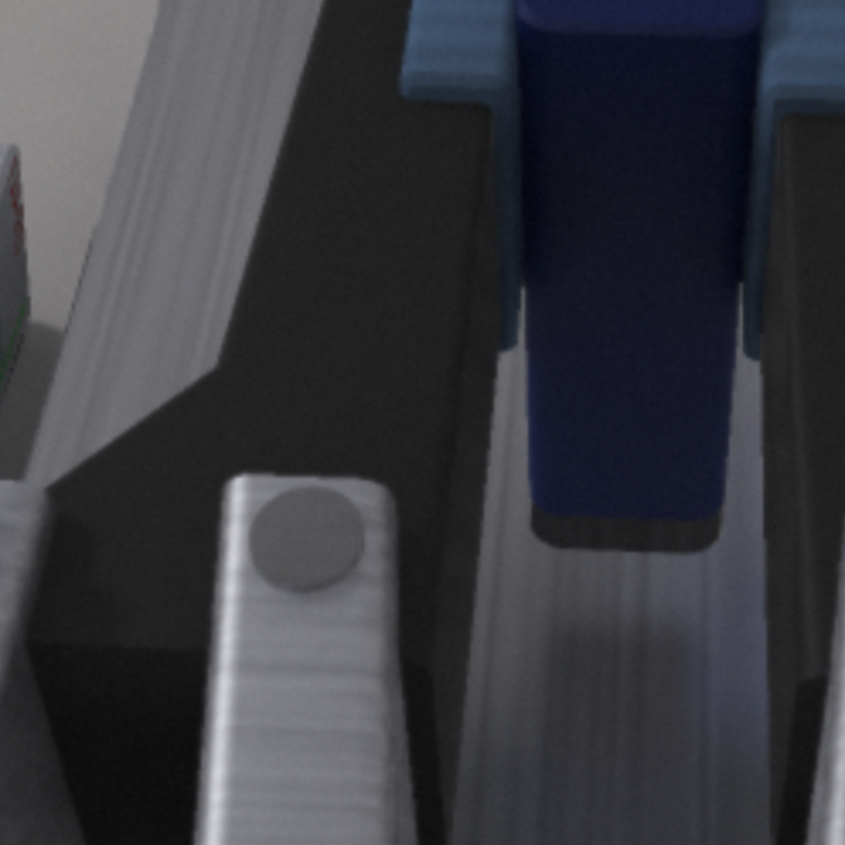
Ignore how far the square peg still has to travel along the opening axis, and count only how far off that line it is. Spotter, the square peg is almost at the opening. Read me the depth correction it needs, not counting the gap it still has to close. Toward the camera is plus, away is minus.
-8.6 mm

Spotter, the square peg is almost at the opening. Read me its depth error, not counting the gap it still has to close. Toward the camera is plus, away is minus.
+8.6 mm

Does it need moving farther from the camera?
Yes.
